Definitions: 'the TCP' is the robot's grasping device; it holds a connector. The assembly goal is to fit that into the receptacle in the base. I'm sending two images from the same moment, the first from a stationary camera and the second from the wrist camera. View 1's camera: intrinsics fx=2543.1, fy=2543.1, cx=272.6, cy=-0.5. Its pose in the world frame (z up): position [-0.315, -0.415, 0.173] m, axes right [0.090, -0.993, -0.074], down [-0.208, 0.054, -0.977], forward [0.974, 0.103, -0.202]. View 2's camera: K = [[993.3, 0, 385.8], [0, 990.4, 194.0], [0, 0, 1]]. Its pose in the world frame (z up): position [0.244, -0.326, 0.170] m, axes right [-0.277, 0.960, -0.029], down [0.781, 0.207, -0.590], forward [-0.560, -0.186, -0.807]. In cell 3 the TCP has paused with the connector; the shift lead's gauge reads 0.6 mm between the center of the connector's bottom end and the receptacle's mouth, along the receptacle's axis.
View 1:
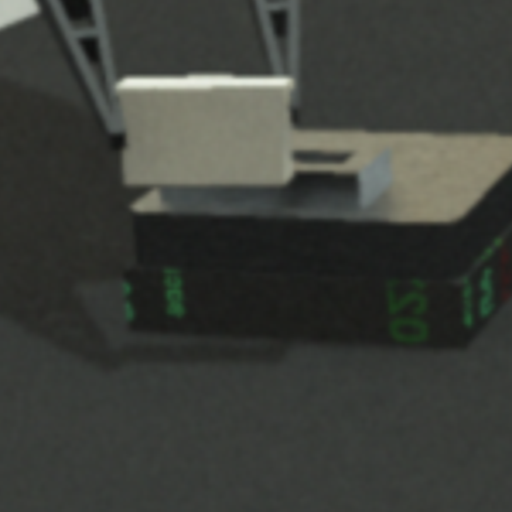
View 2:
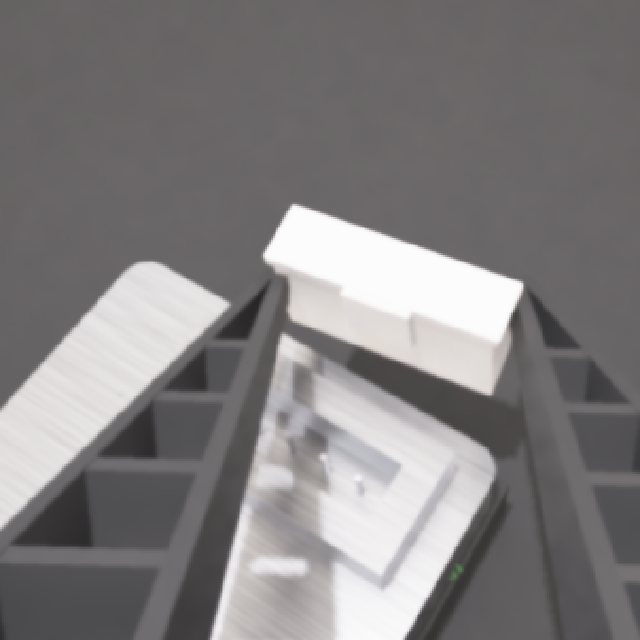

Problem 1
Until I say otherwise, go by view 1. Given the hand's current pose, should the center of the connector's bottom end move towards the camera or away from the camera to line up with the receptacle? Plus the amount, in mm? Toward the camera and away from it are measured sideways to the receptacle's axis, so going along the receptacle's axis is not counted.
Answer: 18 mm away

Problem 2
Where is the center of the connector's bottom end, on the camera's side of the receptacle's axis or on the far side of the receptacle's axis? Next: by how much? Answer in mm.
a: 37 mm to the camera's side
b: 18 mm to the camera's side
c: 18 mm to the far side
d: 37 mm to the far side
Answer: b

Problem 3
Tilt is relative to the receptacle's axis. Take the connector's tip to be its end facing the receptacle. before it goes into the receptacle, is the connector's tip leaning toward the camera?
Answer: yes

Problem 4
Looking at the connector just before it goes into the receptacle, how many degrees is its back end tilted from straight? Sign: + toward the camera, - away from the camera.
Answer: -3.4°

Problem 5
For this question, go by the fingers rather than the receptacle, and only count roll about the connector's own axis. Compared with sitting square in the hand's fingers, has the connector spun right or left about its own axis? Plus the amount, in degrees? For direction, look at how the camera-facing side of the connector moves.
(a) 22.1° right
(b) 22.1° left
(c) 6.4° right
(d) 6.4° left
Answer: b

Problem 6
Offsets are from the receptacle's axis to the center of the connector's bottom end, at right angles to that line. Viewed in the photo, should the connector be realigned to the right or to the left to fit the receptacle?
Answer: Right

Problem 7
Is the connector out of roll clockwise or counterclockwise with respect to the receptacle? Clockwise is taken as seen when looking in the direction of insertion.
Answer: Counterclockwise

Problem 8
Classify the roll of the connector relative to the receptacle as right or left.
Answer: Right
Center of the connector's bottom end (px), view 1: [209, 181]
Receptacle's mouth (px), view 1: [273, 155]
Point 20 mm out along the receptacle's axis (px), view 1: [266, 62]
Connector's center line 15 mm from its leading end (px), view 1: [205, 108]
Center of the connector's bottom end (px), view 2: [399, 333]
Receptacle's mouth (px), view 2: [288, 432]
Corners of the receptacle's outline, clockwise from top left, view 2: [215, 353], [403, 464], [368, 519], [177, 401]
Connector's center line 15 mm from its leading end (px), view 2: [393, 288]
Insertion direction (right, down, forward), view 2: [0.03, 0.59, 0.81]
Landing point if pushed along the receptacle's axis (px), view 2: [399, 335]
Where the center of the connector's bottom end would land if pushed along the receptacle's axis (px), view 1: [209, 184]

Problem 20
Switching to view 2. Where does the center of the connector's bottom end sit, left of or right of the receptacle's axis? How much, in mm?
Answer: 19 mm right
